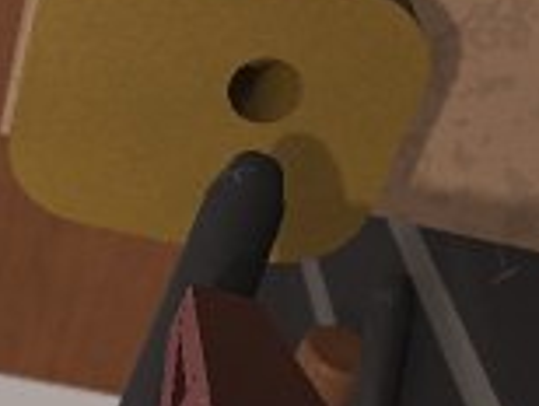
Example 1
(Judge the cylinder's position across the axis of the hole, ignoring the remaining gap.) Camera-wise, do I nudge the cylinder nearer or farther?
nearer
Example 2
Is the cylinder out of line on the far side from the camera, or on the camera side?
On the far side from the camera, 2 mm.
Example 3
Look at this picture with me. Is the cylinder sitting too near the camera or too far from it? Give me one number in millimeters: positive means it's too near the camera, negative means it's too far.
-2 mm
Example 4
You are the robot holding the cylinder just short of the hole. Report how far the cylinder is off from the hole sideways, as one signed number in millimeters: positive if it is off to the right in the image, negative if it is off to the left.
-2 mm
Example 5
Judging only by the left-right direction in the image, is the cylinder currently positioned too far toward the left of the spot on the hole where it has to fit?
Yes
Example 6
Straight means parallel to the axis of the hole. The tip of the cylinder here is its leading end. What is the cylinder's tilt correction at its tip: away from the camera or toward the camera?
The tip needs 9° away from the camera.
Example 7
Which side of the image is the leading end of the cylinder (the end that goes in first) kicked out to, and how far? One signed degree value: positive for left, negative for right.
-21°
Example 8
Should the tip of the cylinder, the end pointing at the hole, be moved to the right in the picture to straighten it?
No
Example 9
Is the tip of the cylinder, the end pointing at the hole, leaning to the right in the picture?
Yes
